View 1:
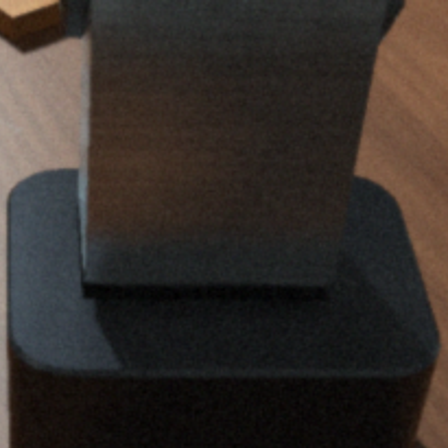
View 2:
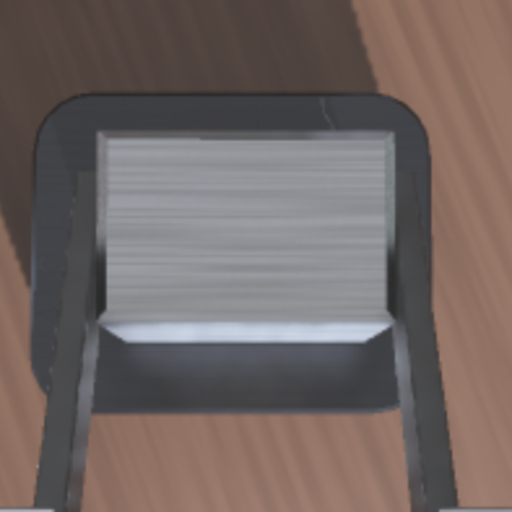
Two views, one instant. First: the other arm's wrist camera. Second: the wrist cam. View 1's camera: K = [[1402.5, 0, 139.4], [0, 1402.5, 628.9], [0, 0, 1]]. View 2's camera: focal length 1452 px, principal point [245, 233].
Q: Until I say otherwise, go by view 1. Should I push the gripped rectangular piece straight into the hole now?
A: Yes. It's lined up and straight, so push it straight in.
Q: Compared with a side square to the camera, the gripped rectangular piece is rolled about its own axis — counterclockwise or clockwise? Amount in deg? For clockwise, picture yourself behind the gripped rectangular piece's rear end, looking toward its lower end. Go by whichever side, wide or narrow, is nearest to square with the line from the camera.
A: 9 degrees counterclockwise
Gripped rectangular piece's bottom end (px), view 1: [201, 243]
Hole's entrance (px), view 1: [199, 251]
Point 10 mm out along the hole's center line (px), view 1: [206, 185]
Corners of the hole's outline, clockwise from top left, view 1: [76, 204], [308, 207], [330, 301], [82, 299]
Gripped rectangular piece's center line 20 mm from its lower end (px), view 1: [215, 102]
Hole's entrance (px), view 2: [245, 267]
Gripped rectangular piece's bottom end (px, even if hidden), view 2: [245, 266]
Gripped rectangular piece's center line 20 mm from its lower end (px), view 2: [245, 249]
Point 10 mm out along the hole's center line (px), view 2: [245, 259]
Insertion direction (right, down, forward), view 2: [0.00, 0.12, 0.99]
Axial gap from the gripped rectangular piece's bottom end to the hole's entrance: 1.3 mm
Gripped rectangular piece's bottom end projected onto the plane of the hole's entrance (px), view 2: [245, 267]
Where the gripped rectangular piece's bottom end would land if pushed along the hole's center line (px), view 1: [200, 251]
